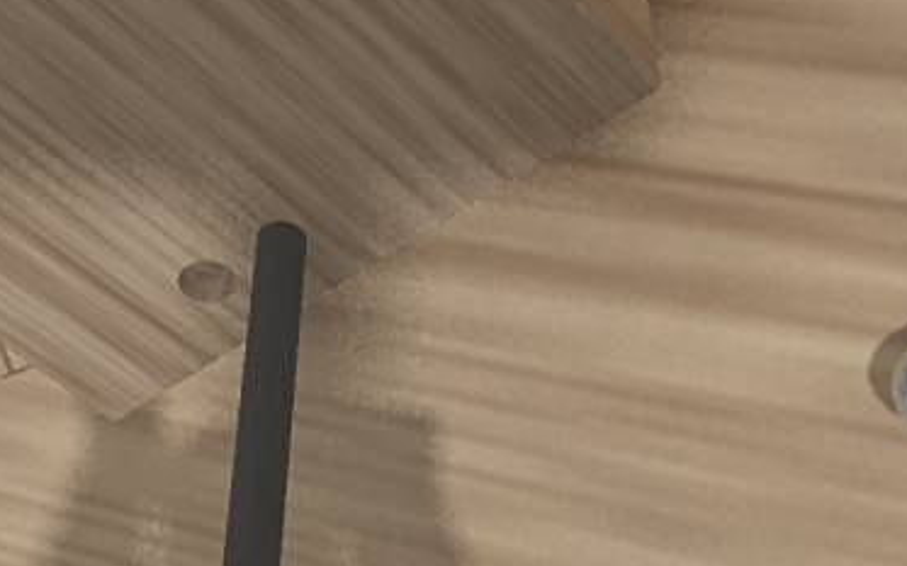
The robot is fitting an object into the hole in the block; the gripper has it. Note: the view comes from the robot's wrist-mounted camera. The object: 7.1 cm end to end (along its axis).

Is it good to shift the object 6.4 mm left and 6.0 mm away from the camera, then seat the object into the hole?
No. Swing the object's tail end 2° right, pivoting on its tip. Then make that move, and push it straight in.
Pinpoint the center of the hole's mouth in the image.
(207, 282)
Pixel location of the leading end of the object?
(281, 239)
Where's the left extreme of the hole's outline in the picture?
(178, 280)
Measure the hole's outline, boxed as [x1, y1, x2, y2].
[178, 260, 237, 302]
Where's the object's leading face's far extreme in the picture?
(280, 256)
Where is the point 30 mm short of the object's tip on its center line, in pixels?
(256, 511)
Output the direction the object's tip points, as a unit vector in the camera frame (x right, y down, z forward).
[0.11, -0.76, 0.64]
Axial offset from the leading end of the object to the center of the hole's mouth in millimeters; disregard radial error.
0.3 mm
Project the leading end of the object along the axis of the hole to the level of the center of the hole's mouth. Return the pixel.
(282, 237)
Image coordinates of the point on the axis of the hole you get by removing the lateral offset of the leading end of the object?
(207, 284)
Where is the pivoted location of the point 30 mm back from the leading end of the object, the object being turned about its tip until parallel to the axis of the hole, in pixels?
(273, 506)
